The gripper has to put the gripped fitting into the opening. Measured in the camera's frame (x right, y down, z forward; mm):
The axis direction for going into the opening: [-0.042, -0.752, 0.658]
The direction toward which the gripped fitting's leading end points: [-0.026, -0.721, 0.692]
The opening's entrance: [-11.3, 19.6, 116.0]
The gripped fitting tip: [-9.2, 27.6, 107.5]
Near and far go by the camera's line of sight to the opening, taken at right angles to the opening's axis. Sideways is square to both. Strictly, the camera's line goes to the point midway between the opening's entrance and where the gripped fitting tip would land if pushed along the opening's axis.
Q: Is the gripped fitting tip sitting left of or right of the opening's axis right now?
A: Right
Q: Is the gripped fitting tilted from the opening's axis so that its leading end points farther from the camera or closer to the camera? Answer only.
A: Farther
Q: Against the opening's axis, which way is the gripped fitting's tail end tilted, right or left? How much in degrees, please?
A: Left, 1°
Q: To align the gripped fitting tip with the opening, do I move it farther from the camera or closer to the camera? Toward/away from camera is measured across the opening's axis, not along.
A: Farther
